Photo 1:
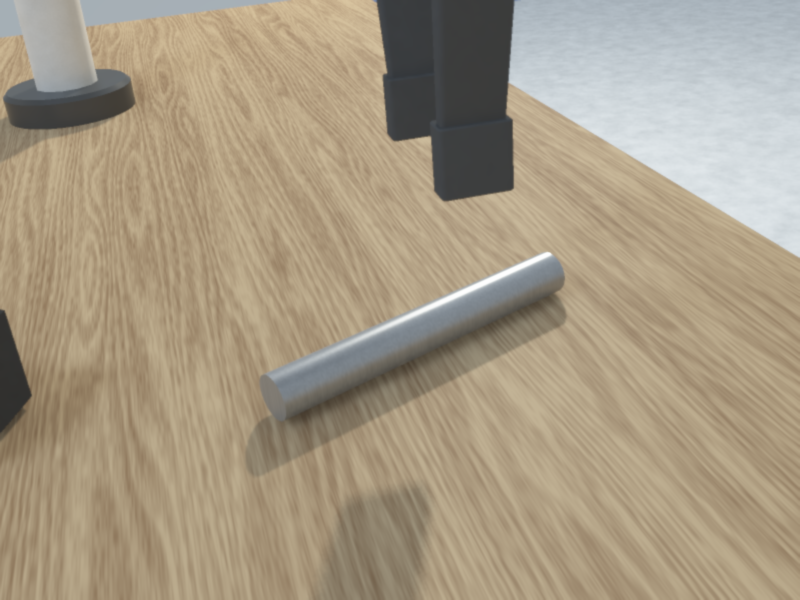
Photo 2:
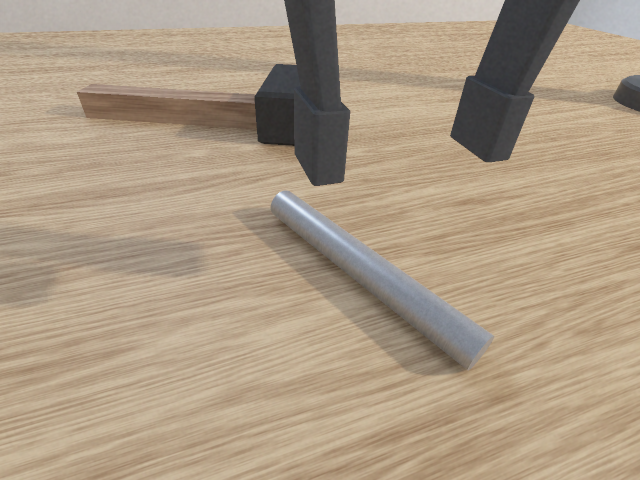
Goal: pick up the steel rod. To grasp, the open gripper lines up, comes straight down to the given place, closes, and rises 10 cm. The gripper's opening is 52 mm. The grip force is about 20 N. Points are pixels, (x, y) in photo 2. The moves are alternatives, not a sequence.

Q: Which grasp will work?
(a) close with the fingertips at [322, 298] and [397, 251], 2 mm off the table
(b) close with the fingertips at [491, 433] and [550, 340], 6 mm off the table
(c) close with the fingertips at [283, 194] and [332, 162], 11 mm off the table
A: (a)

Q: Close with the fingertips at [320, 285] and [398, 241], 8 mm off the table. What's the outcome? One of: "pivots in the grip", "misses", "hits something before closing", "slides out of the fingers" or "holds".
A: holds

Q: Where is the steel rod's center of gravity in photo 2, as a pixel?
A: [361, 262]

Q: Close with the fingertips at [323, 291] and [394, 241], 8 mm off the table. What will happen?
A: It's held firmly, and lifts cleanly.

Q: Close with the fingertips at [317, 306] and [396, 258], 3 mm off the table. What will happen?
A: It's held firmly, and lifts cleanly.

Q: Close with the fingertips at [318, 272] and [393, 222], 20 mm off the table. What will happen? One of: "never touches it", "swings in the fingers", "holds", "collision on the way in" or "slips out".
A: never touches it
